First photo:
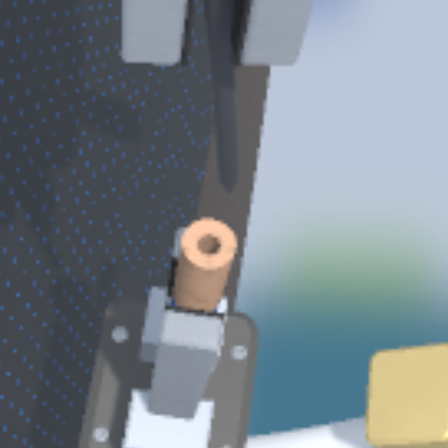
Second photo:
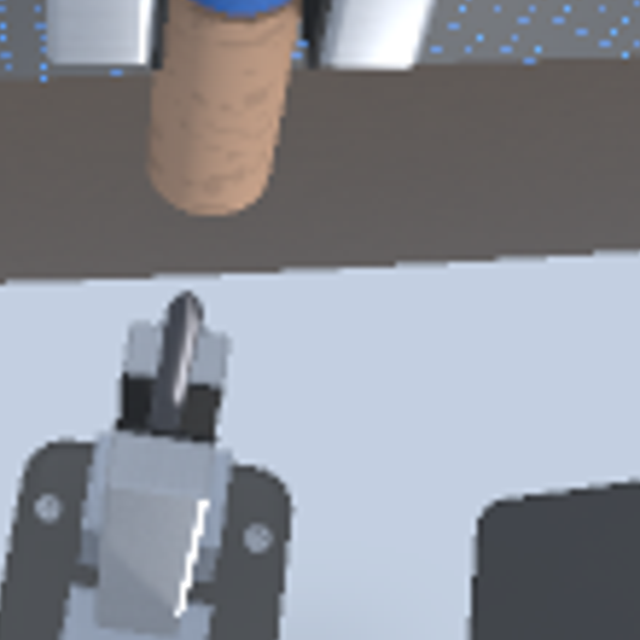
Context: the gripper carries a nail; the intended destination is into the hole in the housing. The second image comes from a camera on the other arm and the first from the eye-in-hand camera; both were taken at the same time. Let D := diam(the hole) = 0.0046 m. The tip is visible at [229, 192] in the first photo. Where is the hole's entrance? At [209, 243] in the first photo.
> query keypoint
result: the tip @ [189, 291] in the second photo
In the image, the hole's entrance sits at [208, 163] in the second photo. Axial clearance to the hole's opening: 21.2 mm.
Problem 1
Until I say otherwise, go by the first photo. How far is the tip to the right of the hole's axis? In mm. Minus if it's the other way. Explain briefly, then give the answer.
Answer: Tip at [229, 192], hole at [209, 243]
Gap along the axis ≈ 21.2 mm
Pushed straight in, it lands at [217, 242]
Its miss has a component of 7.7 px to the right
Scale that way ≈ 4.92 px/mm
Offset = 7.7 / 4.92 = 1.6 mm
Answer: 1.6

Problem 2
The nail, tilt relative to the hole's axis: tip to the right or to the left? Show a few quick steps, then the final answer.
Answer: Tip at [229, 192]
50 mm back along its center line: [218, 11]
If it were straight, that would be at [271, 15]
The difference has a component of 53.1 px to the left
At about 7.31 px/mm, that's 53.1 / 7.31 = 7.3 mm
Its tail end leans asin(7.3 / 50) = 8° that way, so its tip points to the right
Answer: right
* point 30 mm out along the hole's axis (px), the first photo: [226, 169]
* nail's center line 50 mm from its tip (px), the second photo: [163, 424]
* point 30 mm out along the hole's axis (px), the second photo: [186, 318]
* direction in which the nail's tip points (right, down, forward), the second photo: [-0.01, -0.45, -0.89]
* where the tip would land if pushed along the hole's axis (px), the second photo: [205, 178]
